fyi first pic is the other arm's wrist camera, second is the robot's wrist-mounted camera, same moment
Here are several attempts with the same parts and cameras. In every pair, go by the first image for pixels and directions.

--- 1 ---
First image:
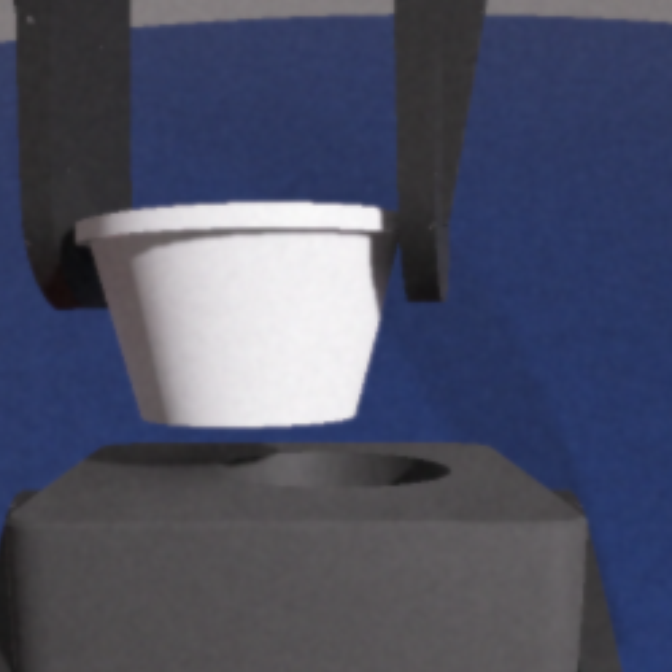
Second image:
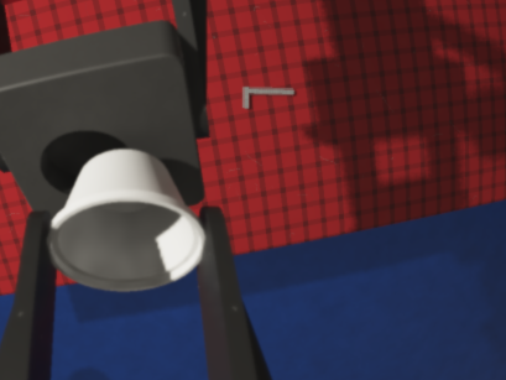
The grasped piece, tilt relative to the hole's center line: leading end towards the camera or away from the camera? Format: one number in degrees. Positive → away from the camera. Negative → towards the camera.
-0.1
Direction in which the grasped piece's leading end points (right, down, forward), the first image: [0.01, 0.98, 0.22]

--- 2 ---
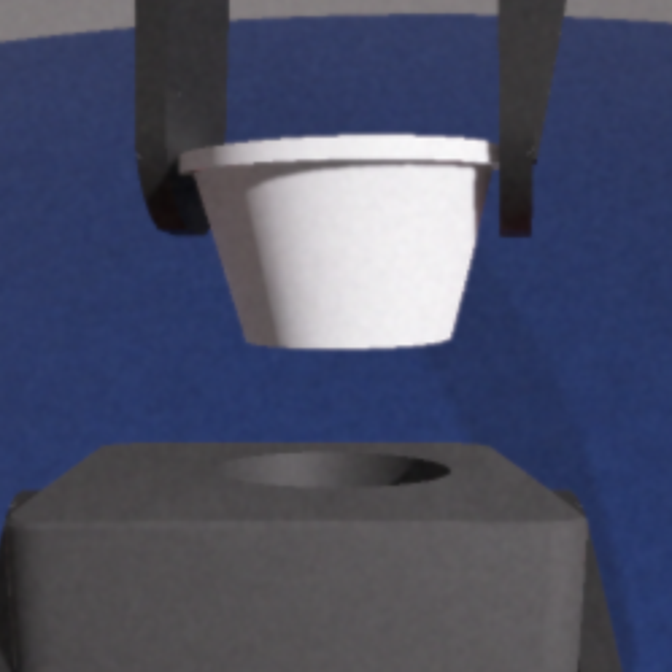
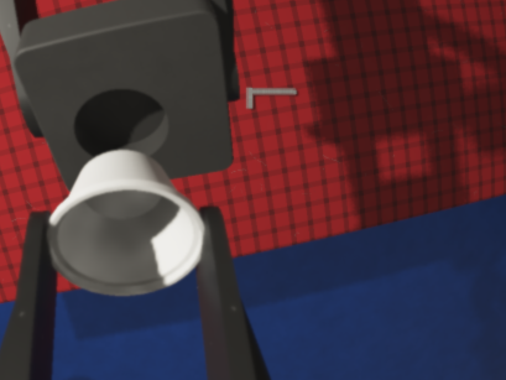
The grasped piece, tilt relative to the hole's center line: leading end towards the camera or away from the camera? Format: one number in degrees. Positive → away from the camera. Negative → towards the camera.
+4.2
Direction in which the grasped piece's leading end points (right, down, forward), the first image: [0.03, 0.96, 0.29]

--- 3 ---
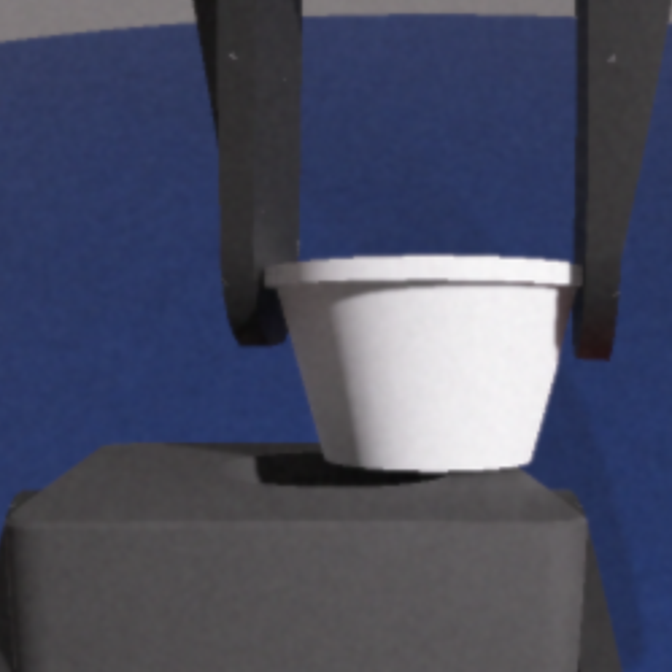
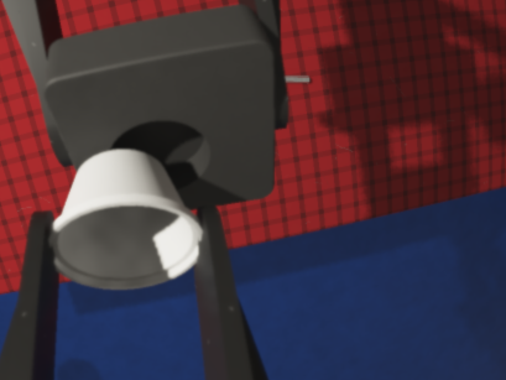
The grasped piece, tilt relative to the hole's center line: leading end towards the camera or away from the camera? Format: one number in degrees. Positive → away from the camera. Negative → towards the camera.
-1.5
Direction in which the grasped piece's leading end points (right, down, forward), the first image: [0.01, 0.98, 0.19]
